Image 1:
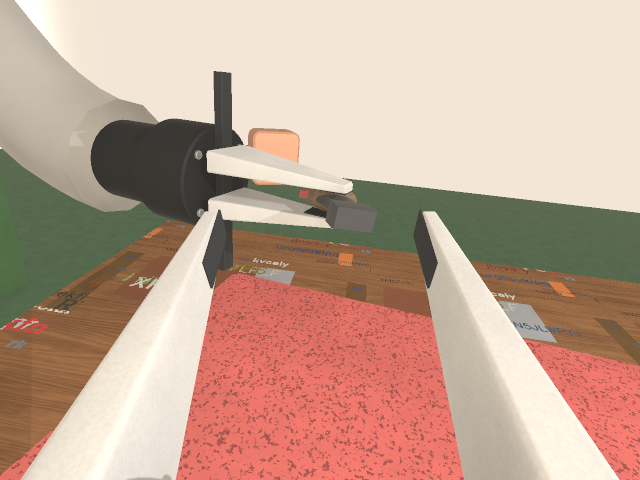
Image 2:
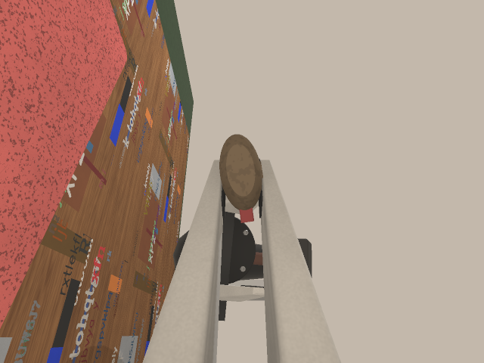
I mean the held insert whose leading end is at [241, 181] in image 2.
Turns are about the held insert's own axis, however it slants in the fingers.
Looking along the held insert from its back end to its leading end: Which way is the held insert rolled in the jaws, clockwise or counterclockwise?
Counterclockwise
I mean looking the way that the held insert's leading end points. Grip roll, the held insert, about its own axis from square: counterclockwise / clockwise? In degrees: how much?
8 deg counterclockwise
